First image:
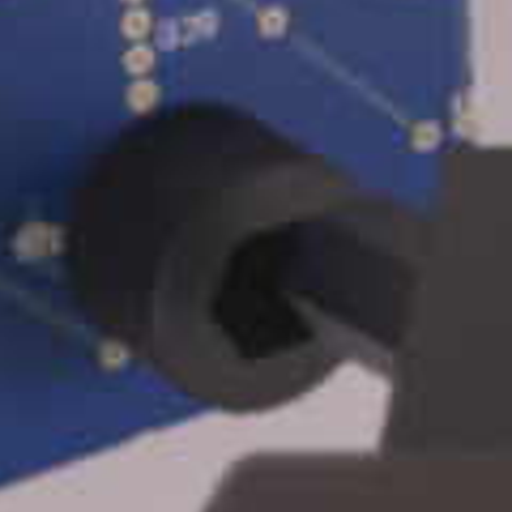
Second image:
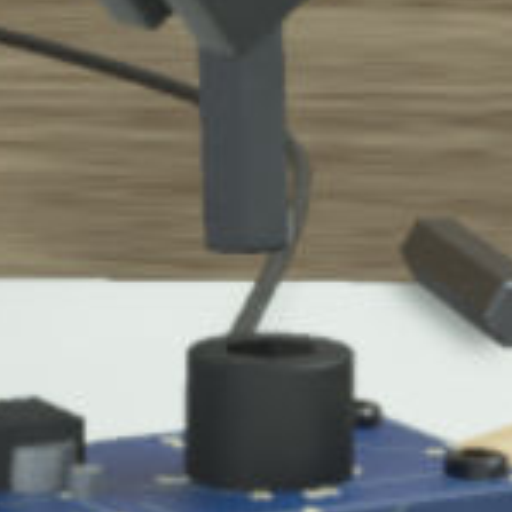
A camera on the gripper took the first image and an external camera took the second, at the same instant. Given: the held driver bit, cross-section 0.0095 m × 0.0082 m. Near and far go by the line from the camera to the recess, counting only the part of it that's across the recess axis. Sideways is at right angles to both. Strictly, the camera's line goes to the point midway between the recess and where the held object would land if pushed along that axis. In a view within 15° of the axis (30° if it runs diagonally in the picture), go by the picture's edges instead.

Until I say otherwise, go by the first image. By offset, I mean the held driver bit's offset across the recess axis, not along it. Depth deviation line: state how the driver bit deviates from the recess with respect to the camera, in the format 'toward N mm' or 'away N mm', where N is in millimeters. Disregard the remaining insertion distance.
toward 3.4 mm

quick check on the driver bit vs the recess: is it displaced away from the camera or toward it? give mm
toward the camera, 3.4 mm

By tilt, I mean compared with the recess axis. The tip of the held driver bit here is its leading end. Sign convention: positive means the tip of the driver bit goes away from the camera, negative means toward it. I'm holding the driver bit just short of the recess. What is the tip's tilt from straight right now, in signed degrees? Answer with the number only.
4
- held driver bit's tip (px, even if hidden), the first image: [350, 265]
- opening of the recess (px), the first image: [276, 289]
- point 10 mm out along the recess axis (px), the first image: [363, 348]
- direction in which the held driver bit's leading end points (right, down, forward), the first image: [-0.60, -0.14, 0.78]
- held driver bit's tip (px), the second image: [247, 249]
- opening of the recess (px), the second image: [270, 348]
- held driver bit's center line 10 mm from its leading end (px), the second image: [244, 147]
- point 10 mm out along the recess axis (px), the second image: [272, 247]
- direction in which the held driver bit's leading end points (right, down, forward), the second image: [0.03, 1.00, 0.08]
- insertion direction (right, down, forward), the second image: [-0.02, 0.99, 0.13]
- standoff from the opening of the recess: 0.89 cm
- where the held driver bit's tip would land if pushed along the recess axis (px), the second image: [246, 338]
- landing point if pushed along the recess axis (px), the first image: [272, 215]
